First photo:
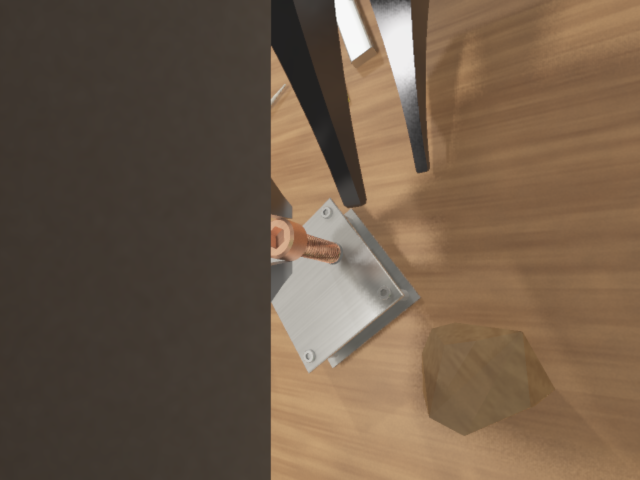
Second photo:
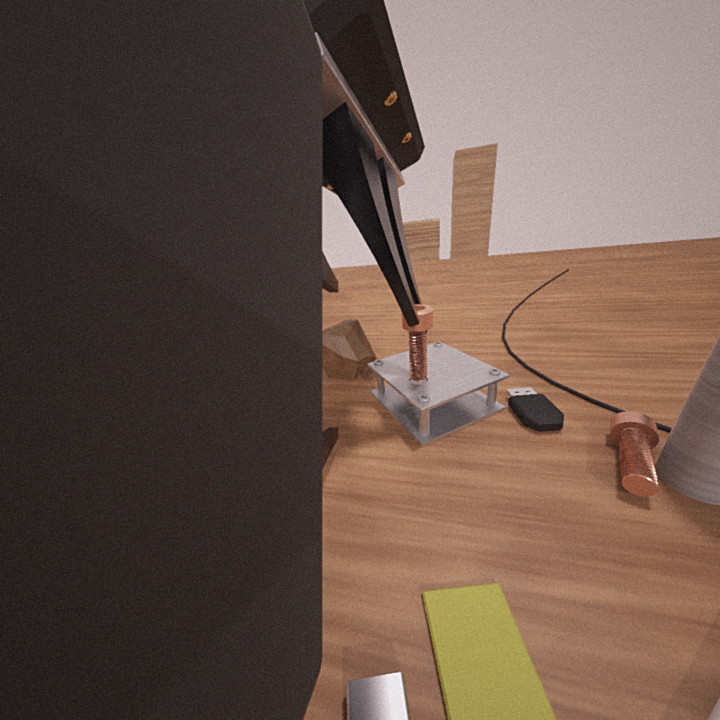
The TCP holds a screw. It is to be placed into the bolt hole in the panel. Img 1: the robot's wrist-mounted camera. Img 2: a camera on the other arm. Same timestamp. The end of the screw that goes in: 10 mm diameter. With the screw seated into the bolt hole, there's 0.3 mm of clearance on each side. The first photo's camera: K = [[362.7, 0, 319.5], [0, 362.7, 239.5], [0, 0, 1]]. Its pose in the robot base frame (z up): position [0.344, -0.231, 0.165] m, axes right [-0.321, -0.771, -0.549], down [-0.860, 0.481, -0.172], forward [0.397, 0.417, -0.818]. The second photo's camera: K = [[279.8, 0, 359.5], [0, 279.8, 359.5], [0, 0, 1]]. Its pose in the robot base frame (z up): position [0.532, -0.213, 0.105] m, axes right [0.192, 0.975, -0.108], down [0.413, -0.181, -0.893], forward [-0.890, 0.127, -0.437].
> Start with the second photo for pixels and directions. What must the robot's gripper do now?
It's lined up and straight, so push it straight in.
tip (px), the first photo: (331, 252)
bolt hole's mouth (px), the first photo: (333, 253)
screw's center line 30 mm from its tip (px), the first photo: (291, 242)
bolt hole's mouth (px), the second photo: (418, 379)
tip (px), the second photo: (418, 377)
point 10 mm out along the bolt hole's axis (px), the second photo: (418, 363)
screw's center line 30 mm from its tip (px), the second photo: (417, 326)
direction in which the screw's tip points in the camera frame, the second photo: [0.11, 0.89, 0.44]
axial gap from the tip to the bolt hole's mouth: 0.1 cm
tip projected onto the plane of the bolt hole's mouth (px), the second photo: (418, 379)
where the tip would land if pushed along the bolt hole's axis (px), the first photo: (333, 253)
